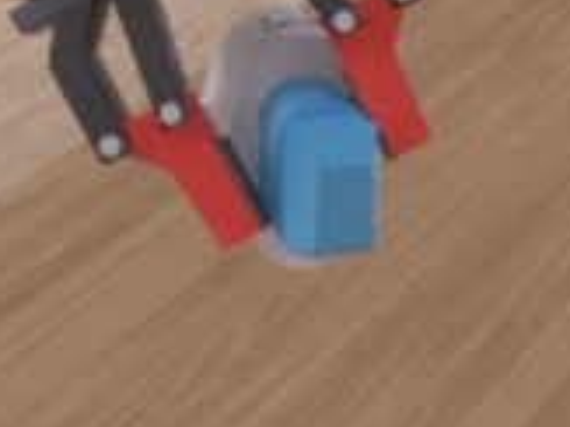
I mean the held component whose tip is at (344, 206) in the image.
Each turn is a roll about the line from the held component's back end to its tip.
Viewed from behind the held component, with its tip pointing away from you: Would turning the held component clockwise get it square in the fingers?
yes
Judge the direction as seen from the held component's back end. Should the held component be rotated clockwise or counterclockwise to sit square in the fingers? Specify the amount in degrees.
clockwise, 29°
